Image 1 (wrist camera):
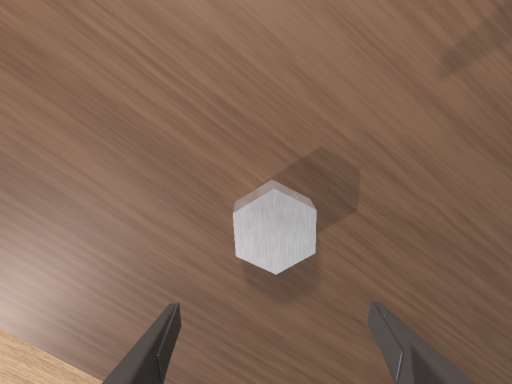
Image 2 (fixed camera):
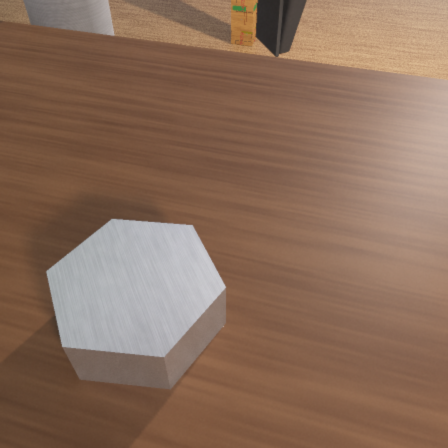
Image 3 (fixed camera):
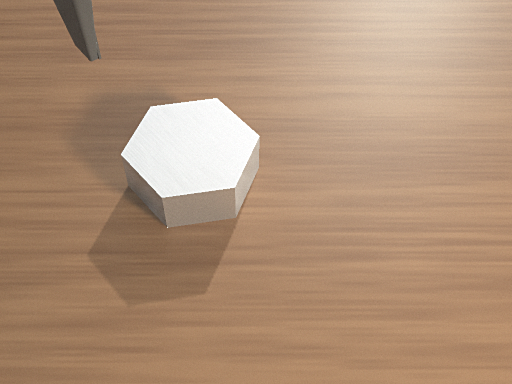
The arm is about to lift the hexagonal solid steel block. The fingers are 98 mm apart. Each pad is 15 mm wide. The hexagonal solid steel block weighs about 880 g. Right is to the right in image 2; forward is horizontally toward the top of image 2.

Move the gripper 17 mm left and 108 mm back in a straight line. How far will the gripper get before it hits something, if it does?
All the way
